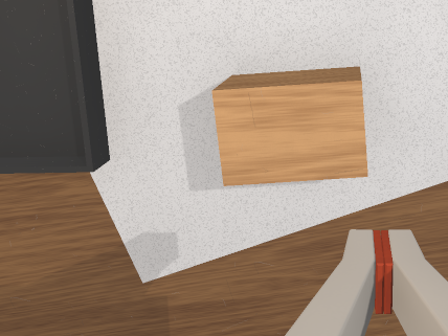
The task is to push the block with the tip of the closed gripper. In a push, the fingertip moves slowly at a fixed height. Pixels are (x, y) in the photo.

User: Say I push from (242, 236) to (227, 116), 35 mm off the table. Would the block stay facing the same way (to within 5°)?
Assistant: No

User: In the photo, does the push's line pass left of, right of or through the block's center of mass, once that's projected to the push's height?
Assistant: Left of it

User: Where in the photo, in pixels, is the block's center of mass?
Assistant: (295, 122)

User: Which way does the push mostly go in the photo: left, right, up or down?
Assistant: up
